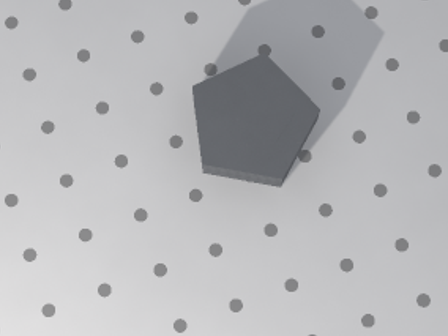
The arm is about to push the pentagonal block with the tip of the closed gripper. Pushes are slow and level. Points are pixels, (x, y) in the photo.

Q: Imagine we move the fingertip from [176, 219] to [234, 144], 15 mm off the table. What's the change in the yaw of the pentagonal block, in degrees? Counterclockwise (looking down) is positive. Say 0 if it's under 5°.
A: 0
